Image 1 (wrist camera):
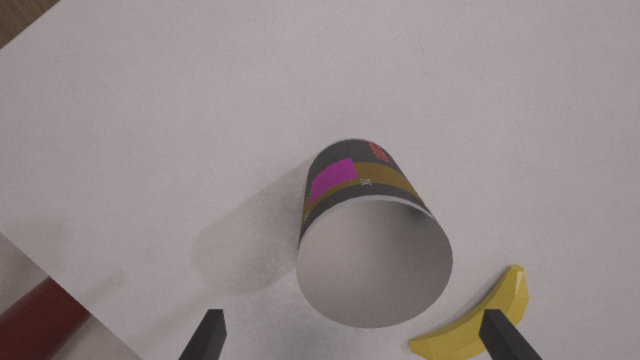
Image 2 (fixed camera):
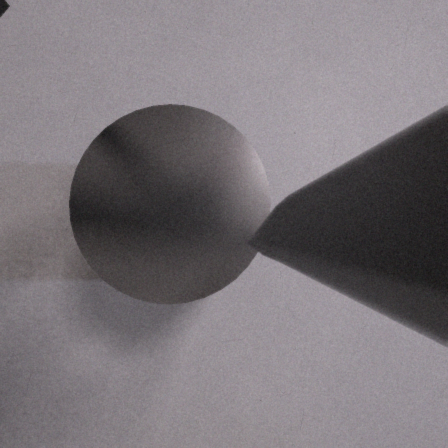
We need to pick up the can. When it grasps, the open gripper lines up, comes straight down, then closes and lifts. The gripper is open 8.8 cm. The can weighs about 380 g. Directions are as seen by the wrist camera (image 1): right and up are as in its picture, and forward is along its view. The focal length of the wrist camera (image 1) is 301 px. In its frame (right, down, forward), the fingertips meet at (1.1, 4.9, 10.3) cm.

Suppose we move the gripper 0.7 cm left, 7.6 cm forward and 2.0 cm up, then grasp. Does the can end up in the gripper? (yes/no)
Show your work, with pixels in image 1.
Open fingertips: (253, 228) and (400, 228)
Their height above the table: 7.1 cm
Way in: a finger hits the can at (422, 261).
Answer: no

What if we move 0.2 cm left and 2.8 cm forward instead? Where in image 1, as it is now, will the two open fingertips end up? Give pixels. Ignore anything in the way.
(240, 292) and (442, 291)

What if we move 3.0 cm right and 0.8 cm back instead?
(311, 333) and (589, 333)

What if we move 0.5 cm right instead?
(241, 322) and (497, 322)

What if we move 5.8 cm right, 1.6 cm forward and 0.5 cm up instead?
(382, 289) and (605, 289)

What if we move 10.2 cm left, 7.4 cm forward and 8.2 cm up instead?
(92, 125) and (241, 124)

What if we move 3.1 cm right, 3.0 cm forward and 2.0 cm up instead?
(315, 246) and (514, 246)

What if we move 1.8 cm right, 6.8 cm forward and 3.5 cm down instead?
(294, 328) and (448, 328)
